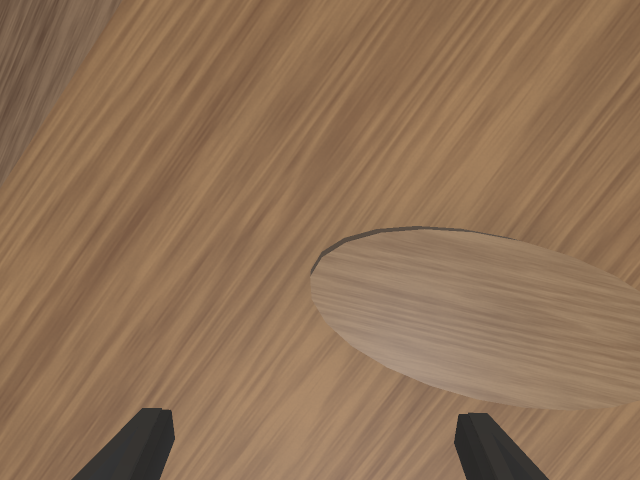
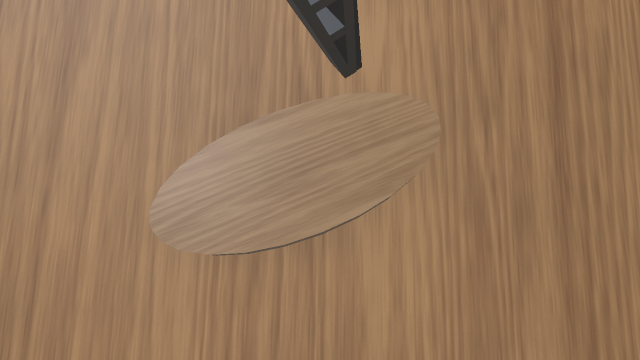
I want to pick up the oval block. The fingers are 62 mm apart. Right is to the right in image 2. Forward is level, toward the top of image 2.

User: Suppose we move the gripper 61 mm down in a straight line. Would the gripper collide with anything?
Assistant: Yes
